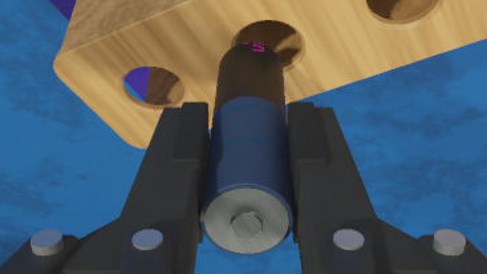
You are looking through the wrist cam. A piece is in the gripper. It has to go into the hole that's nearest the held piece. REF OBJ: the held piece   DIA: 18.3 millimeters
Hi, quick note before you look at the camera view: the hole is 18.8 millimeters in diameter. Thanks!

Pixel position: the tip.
[250, 71]
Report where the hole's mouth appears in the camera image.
[268, 48]
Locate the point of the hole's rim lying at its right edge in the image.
[302, 49]
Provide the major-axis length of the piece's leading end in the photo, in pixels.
64
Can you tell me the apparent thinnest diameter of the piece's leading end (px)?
57
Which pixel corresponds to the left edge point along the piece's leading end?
[218, 71]
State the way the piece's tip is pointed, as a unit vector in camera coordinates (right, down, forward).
[0.02, -0.52, 0.85]
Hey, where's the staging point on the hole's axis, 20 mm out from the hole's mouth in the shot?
[268, 101]
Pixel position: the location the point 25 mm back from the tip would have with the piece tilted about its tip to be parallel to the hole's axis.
[249, 139]
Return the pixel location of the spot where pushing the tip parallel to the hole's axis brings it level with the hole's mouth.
[251, 65]
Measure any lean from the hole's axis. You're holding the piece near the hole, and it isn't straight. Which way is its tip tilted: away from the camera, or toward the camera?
away
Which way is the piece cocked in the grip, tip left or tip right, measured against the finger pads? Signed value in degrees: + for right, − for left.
1
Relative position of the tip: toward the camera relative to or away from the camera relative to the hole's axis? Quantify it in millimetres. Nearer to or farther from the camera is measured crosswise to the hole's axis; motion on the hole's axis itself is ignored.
6 mm away
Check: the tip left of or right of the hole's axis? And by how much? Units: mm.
5 mm left
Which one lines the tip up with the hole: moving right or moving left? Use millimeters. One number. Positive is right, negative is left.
5
